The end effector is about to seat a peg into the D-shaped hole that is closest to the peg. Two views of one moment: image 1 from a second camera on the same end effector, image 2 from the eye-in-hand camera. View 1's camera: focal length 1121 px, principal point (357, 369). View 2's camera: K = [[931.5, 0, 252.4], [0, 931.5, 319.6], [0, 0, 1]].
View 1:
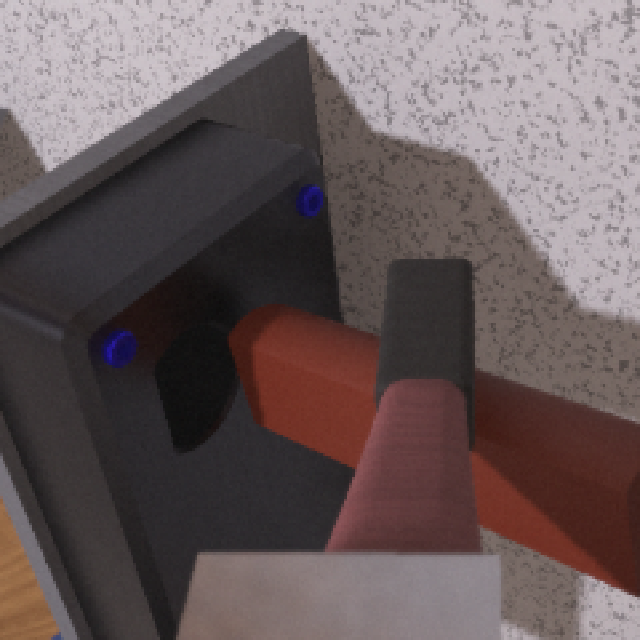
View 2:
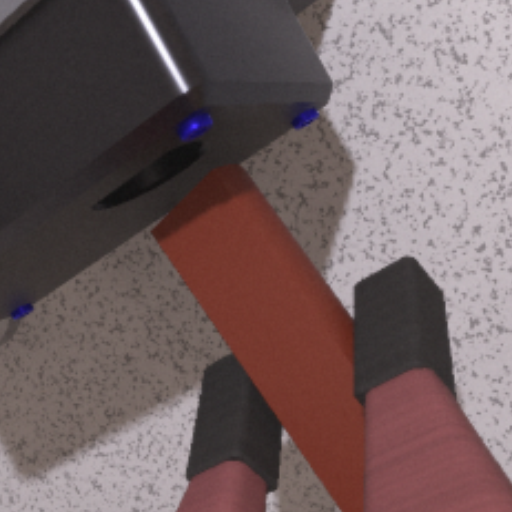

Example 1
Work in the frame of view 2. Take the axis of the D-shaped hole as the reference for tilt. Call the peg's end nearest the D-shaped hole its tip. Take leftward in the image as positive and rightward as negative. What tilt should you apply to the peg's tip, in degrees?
-5.2°

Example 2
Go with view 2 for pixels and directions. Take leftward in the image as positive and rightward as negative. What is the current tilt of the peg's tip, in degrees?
5.2°

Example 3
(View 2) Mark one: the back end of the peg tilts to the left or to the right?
right

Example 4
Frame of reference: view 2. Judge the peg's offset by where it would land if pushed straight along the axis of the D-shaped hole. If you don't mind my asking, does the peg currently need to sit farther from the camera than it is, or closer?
closer

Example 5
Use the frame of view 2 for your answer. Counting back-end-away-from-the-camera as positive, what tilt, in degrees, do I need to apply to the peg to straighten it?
11.3 degrees

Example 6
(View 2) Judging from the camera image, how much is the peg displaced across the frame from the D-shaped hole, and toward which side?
3.8 mm toward the right

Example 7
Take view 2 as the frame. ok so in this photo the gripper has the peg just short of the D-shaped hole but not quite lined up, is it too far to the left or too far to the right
too far to the right
